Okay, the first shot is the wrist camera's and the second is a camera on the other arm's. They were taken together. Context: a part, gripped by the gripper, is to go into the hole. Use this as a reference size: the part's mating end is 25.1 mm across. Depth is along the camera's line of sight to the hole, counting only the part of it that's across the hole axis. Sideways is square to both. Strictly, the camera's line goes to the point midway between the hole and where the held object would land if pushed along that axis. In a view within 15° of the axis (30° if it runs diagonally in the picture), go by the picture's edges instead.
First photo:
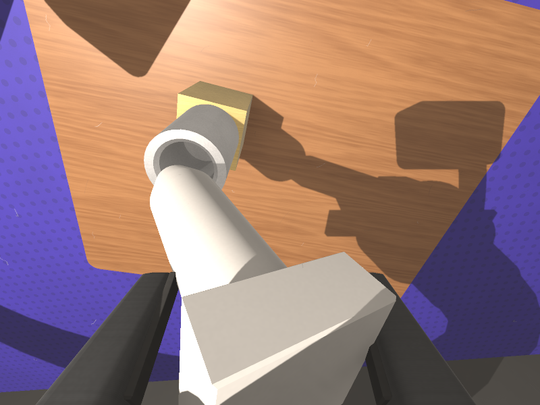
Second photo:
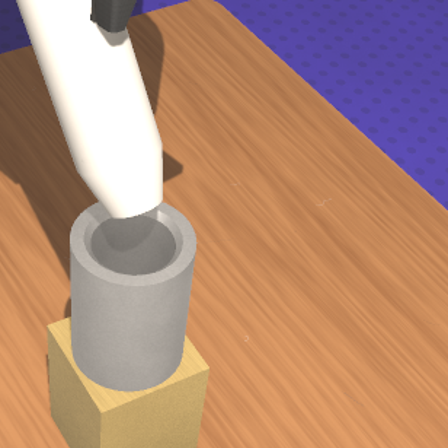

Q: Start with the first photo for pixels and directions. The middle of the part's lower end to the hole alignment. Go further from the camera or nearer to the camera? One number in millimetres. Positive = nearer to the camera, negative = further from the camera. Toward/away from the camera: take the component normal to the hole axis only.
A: 0.1
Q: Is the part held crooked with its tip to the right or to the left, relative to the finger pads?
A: Left
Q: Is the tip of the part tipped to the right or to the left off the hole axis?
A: Left
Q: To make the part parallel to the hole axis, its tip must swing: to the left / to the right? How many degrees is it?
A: 24° right
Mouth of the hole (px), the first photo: (185, 169)
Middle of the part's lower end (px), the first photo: (176, 183)
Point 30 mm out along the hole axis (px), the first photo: (162, 204)
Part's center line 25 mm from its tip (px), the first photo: (193, 212)
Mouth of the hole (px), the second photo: (133, 239)
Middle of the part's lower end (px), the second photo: (135, 205)
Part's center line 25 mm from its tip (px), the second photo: (108, 122)
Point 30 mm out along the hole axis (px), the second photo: (138, 160)
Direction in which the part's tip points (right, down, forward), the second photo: [0.27, 0.84, 0.46]
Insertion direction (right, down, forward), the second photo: [-0.09, 0.62, 0.78]
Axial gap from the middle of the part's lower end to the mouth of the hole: 13.5 mm
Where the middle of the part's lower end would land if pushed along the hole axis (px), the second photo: (133, 239)
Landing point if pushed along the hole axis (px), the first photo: (185, 169)
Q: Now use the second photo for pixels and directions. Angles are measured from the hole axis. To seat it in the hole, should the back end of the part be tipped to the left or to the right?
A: right
